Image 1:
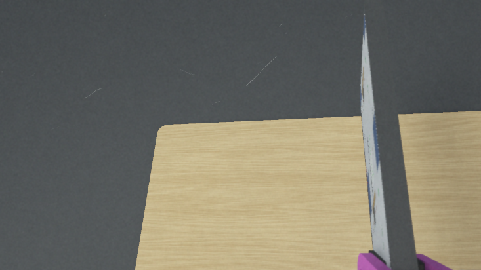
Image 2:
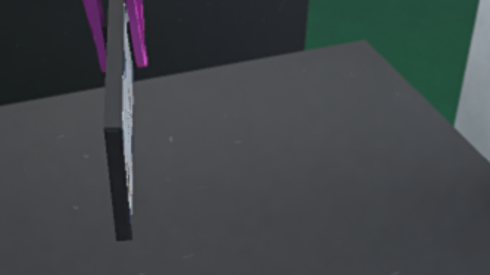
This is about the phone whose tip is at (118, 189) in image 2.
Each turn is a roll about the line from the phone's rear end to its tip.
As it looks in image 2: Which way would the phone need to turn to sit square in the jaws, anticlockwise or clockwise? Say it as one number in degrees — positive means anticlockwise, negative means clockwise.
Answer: 7
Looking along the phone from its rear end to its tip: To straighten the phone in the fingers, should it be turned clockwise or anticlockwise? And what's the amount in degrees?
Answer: 7 degrees clockwise
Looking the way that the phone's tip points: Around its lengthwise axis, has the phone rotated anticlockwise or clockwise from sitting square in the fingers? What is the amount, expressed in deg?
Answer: 7 degrees anticlockwise
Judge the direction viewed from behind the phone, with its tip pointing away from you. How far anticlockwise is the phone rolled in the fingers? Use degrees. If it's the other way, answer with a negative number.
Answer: 7
